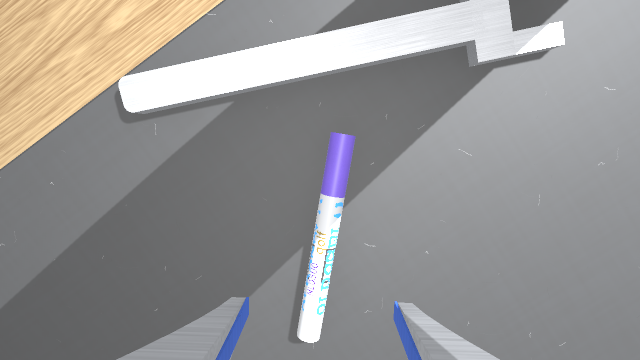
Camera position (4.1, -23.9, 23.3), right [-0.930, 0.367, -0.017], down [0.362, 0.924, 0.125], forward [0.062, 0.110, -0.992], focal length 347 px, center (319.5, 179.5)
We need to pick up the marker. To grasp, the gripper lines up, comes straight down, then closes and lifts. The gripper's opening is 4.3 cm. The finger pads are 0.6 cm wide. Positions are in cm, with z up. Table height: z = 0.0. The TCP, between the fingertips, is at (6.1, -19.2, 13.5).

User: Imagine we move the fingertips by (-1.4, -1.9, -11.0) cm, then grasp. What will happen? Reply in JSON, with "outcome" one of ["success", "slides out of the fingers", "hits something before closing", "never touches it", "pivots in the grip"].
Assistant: {"outcome": "never touches it"}

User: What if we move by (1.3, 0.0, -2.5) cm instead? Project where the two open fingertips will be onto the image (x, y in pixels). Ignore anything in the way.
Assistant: (231, 285) and (347, 288)

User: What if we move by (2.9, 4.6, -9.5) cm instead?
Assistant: (269, 312) and (342, 315)

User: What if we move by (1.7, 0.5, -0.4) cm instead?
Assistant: (207, 332) and (344, 337)

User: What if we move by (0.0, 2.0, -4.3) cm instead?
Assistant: (289, 298) and (390, 301)

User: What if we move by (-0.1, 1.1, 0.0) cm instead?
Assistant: (267, 336) and (410, 341)
